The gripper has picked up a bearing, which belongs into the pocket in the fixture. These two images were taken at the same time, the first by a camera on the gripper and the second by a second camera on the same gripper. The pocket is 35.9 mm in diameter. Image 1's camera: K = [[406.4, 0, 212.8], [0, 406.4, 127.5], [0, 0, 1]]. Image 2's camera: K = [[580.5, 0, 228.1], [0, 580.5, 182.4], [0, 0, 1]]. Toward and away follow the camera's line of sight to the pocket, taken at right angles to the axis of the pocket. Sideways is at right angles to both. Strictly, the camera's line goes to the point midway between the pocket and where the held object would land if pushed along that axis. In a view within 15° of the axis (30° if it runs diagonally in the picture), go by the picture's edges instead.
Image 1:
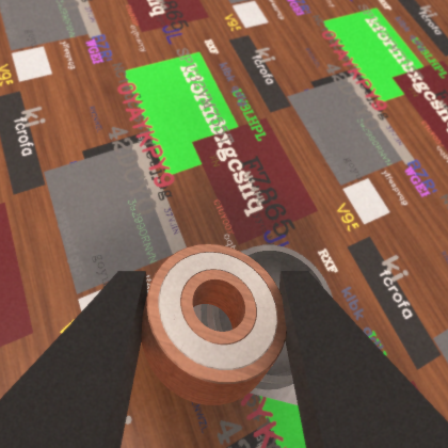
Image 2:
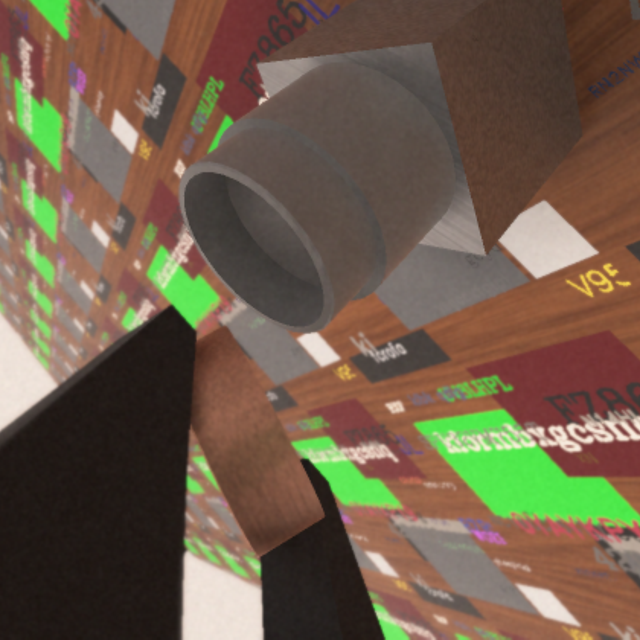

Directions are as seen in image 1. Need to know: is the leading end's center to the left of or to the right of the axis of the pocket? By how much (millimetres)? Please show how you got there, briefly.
Leading end at x=207, y=328, pocket at x=275, y=308
Gap along the axis ≈ 16.4 mm
Pushed straight in, it lands at x=200, y=332
Its miss has a component of 75.5 px to the left
Scale that way ≈ 3.24 px/mm
Offset = 75.5 / 3.24 = 23.3 mm
Answer: 23.3 mm left
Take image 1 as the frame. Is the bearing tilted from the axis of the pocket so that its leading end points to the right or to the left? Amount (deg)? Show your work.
Leading end at x=207, y=328
10 mm back along its center line: x=217, y=308
If it were straight, that would be at x=213, y=325
The difference has a component of 4.1 px to the right
At about 4.06 px/mm, that's 4.1 / 4.06 = 1.0 mm
Its tail end leans asin(1.0 / 10) = 6° that way, so its leading end points to the left
Answer: 6° left
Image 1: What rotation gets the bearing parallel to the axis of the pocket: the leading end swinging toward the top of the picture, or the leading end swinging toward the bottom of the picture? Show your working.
Leading end at x=207, y=328
10 mm back along its center line: x=217, y=308
If it were straight, that would be at x=213, y=325
The difference has a component of 17.0 px toward the top of the picture
At about 4.51 px/mm, that's 17.0 / 4.51 = 3.8 mm
Its tail end leans asin(3.8 / 10) = 22° that way, so its leading end points toward the bottom of the picture
Answer: Up
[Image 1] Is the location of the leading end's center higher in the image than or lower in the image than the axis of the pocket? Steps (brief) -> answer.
Leading end at x=207, y=328, pocket at x=275, y=308
Gap along the axis ≈ 16.4 mm
Pushed straight in, it lands at x=200, y=332
Its miss has a component of 24.4 px toward the bottom of the picture
Scale that way ≈ 3.64 px/mm
Offset = 24.4 / 3.64 = 6.7 mm
Answer: Lower
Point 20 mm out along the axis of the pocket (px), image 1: x=295, y=300
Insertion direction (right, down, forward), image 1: [-0.14, 0.49, 0.86]
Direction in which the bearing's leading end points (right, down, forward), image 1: [-0.23, 0.77, 0.59]
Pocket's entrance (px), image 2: x=248, y=252
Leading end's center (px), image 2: x=271, y=415
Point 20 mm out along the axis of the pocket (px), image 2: x=170, y=319
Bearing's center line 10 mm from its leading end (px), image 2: x=221, y=444
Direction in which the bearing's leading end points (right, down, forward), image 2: [0.88, -0.44, 0.16]
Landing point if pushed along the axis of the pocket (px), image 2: x=328, y=352
